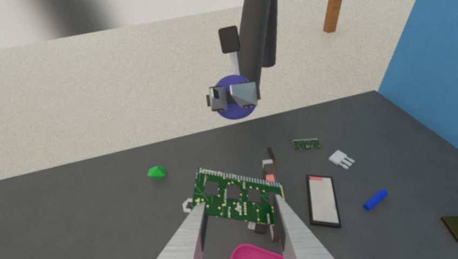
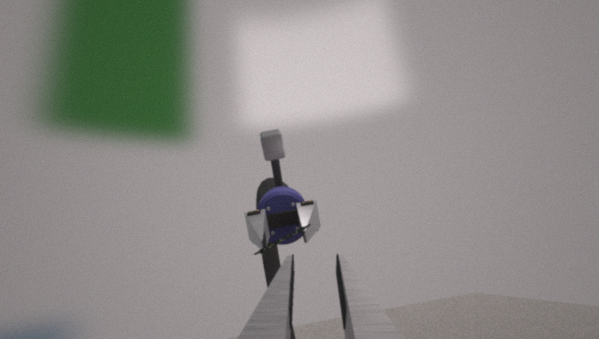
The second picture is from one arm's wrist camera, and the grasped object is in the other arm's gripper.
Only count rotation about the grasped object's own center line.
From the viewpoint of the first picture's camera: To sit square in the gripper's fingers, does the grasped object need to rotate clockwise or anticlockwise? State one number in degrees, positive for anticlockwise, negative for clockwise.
+17.4
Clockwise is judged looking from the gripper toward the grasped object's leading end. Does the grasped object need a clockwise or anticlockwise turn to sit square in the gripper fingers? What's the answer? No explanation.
Anticlockwise
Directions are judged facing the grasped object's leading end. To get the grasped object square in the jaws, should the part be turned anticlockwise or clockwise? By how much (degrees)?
Clockwise, 17.4 deg
